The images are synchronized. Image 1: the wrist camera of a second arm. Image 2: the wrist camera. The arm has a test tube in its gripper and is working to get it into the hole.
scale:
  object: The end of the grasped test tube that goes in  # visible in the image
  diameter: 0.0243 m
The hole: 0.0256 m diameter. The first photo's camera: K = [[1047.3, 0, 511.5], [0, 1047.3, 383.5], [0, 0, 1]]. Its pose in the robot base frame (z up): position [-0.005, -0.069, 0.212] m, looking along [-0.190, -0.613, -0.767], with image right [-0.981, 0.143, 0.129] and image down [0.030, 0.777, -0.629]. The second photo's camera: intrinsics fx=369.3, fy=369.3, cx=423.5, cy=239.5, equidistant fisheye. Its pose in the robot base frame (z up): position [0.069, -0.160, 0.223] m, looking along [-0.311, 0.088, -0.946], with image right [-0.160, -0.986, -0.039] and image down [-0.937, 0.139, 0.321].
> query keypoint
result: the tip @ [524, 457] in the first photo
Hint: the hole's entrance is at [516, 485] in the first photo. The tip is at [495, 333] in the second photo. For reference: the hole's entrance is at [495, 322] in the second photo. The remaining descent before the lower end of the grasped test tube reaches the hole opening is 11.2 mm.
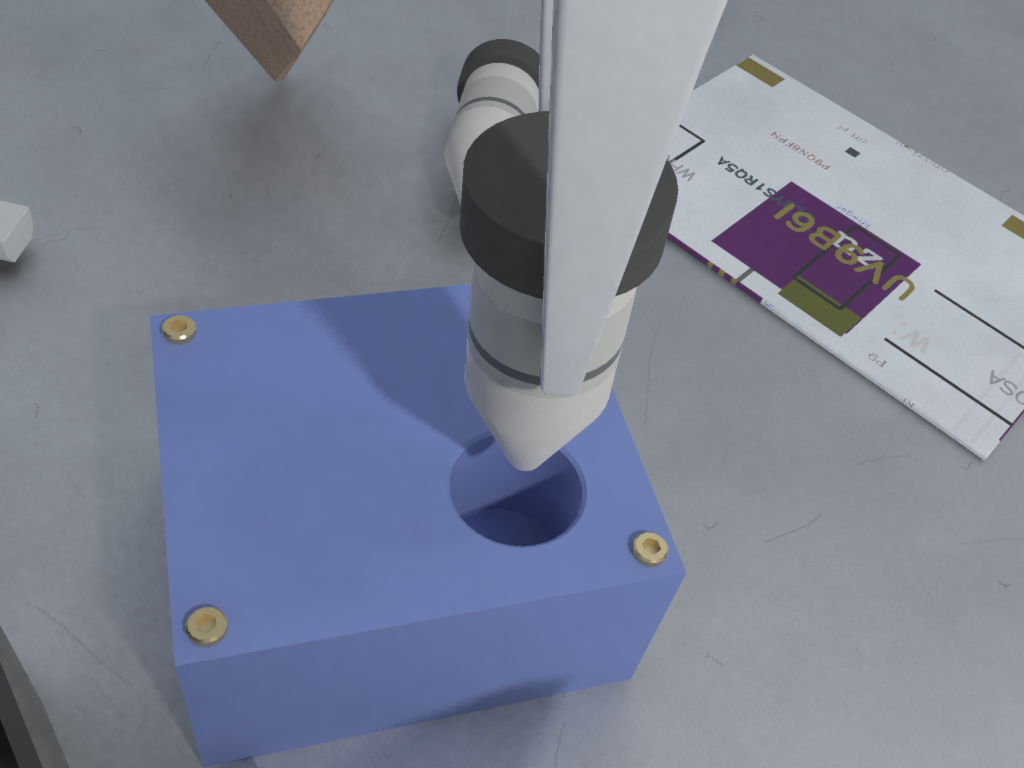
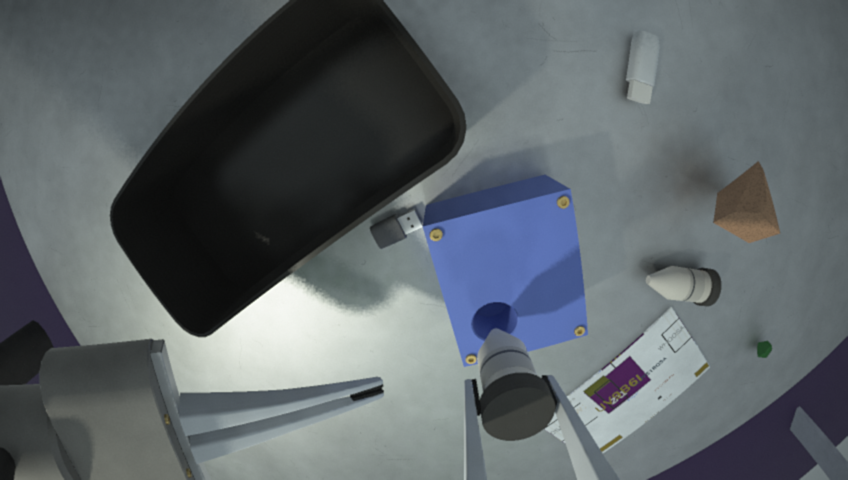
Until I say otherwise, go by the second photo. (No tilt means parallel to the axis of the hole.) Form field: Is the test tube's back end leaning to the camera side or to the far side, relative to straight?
The back end leans 2° to the camera side.
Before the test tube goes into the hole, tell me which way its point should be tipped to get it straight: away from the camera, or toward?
Toward
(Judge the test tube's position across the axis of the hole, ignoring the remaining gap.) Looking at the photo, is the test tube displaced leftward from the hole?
Yes
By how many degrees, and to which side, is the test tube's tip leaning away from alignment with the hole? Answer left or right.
2 degrees, left
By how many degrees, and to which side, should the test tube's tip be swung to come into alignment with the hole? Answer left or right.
2 degrees, right
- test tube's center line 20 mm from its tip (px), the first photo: [536, 386]
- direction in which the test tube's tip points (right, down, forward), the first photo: [-0.09, 0.65, 0.76]
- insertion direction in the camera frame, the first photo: [-0.13, 0.63, 0.77]
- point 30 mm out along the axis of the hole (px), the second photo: [503, 354]
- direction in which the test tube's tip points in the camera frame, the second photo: [0.02, -0.28, 0.96]
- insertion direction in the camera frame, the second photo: [0.04, -0.32, 0.95]
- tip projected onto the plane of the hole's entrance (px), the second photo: [492, 322]
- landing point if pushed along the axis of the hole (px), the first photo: [516, 491]
